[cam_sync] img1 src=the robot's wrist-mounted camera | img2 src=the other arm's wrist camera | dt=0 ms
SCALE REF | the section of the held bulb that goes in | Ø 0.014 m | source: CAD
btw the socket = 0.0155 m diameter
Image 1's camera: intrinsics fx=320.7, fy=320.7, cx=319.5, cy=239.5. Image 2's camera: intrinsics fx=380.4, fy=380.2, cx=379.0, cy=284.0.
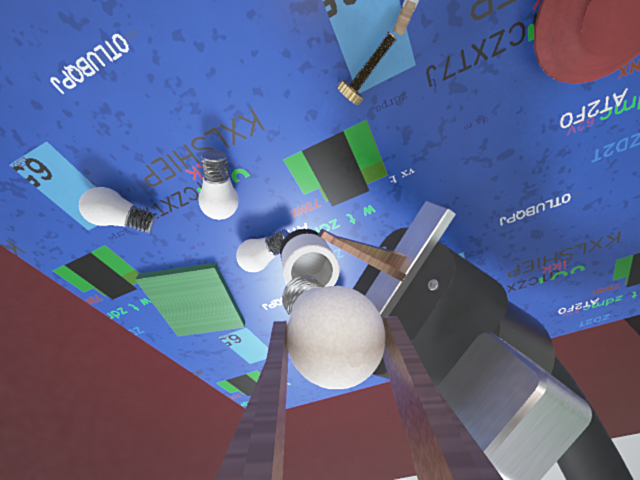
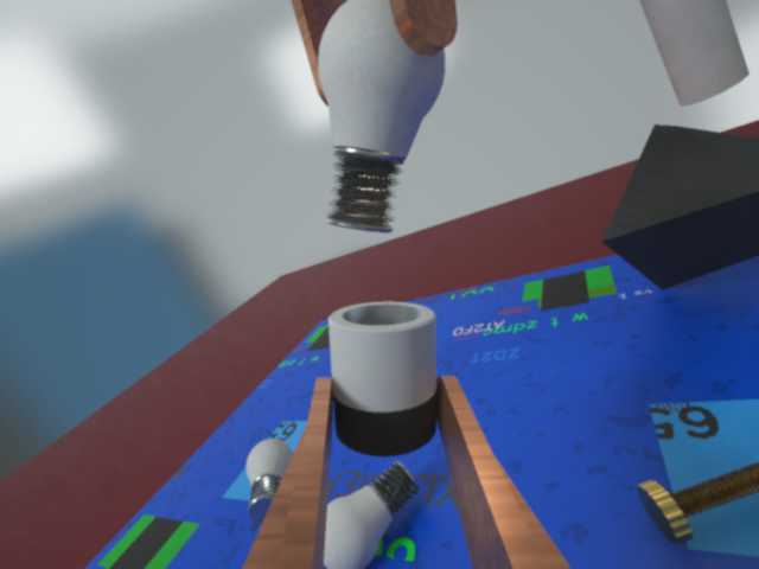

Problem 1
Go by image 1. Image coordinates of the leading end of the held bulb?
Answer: (302, 295)
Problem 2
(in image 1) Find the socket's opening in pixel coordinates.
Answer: (312, 272)
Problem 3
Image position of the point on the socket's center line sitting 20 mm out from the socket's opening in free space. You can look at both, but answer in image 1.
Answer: (322, 297)
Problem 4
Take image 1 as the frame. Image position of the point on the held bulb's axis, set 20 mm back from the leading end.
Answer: (323, 320)
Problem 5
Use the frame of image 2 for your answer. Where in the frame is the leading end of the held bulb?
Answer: (359, 227)
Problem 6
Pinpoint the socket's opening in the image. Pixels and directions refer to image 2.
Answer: (381, 313)
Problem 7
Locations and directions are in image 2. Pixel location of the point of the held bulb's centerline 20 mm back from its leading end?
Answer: (374, 119)
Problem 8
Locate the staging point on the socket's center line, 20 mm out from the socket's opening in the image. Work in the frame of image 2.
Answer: (378, 209)
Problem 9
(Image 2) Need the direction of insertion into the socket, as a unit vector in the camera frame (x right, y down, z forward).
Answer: [0.03, 0.98, 0.19]
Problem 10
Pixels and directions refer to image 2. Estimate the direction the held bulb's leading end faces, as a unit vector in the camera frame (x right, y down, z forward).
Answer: [-0.15, 0.96, 0.23]
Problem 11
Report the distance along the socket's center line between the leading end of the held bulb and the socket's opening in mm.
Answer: 17 mm
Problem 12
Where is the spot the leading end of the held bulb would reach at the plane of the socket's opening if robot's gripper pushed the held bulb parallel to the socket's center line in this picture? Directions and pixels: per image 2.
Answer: (362, 309)
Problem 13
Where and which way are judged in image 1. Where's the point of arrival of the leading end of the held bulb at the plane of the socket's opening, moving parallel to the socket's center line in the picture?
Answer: (297, 275)
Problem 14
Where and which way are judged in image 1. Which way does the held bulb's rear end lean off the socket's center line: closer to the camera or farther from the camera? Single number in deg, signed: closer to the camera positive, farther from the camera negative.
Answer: +5
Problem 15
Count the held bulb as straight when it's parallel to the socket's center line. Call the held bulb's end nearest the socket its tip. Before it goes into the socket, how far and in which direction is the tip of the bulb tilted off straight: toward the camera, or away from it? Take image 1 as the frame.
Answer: 5° away from the camera
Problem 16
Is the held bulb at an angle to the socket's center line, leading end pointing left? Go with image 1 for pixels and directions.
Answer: Yes
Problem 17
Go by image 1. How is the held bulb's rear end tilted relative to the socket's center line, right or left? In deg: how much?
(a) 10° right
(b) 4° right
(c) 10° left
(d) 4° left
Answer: a
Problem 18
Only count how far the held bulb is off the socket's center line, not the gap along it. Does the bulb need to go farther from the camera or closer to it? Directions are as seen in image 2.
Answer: Closer to the camera, by 4 mm.
